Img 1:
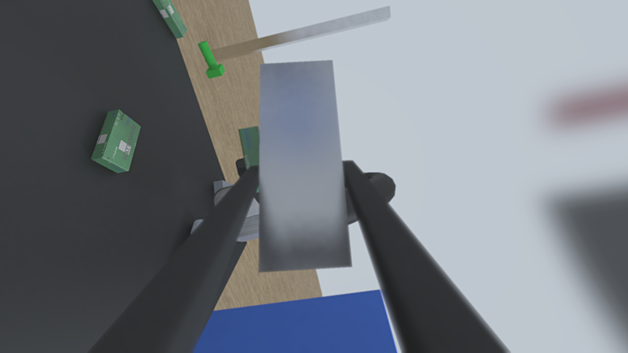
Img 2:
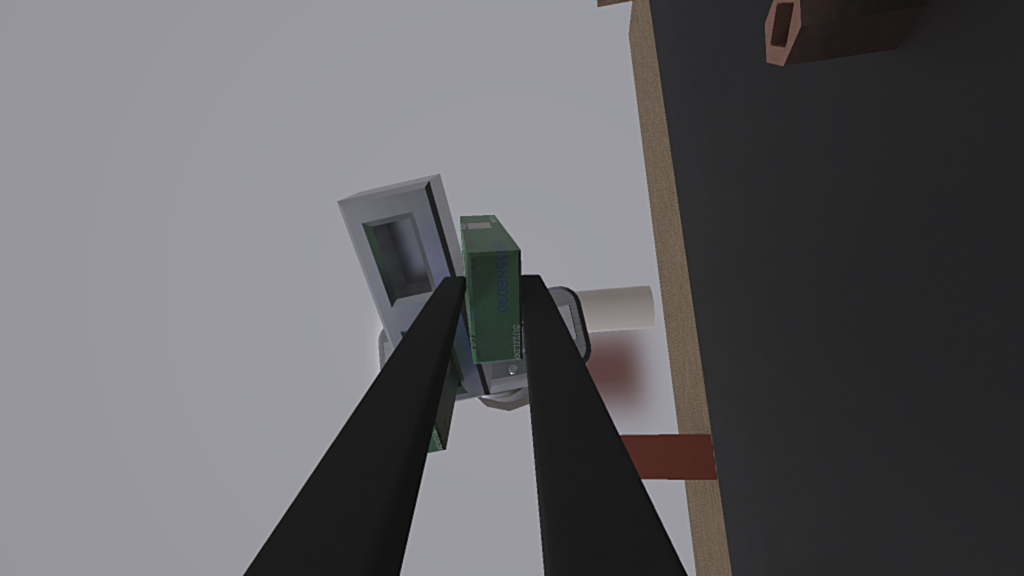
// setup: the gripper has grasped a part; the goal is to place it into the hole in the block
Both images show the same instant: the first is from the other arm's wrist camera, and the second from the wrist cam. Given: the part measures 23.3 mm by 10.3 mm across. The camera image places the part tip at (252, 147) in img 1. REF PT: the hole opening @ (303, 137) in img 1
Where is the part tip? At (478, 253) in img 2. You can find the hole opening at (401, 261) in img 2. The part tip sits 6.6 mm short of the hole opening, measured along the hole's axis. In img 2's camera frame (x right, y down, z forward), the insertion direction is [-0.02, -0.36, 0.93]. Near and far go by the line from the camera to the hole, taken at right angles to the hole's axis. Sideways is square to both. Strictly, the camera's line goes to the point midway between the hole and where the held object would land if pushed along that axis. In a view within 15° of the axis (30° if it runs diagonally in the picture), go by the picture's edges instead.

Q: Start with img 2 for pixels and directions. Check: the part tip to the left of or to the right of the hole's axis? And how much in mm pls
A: 19.9 mm right
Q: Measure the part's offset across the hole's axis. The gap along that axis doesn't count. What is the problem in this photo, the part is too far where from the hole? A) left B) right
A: B
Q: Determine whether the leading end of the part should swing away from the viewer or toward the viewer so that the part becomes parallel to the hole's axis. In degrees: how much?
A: 6° toward
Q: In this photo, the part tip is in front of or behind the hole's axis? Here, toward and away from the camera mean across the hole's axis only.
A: In front
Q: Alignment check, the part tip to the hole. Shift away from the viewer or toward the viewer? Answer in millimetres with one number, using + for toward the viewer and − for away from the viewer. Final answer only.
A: -16.6
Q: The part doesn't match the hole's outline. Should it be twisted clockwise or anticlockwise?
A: anticlockwise
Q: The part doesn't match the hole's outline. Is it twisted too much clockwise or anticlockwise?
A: clockwise
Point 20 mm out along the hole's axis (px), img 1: (305, 153)
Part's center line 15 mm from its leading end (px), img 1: (255, 158)
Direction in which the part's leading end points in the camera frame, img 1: [0.13, -0.28, -0.95]
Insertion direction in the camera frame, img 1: [-0.01, -0.29, -0.96]
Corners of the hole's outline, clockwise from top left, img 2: (369, 228), (408, 219), (431, 293), (395, 301)
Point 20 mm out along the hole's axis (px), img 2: (384, 283)
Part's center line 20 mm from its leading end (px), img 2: (484, 271)
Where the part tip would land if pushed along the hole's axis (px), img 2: (480, 247)
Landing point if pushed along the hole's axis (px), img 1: (249, 142)
